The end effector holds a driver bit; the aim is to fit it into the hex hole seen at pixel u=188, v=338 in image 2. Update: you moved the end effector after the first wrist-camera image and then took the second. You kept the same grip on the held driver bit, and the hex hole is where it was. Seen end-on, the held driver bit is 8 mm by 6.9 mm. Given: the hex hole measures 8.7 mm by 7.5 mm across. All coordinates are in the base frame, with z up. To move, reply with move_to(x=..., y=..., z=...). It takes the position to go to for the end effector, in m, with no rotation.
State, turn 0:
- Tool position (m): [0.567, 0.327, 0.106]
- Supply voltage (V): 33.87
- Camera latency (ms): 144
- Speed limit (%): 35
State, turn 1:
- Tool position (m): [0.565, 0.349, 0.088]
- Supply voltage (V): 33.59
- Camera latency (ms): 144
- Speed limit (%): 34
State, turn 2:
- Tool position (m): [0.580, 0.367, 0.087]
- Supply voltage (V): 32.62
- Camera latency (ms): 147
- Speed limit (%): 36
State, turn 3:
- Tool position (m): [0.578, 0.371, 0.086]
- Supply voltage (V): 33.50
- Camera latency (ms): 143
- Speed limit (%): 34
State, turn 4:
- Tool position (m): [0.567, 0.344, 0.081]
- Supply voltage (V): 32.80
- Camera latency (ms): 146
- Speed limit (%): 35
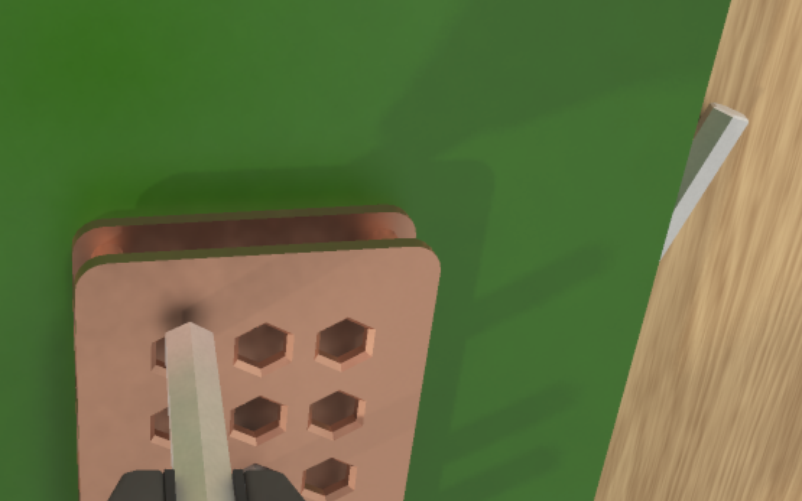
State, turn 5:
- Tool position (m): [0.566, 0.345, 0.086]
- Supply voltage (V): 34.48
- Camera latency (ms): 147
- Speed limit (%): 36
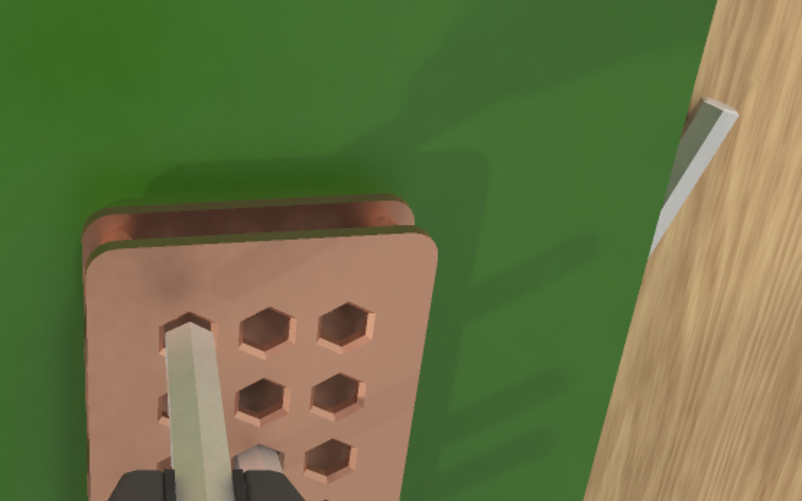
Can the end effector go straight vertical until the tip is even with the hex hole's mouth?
move_to(x=0.566, y=0.345, z=0.079)
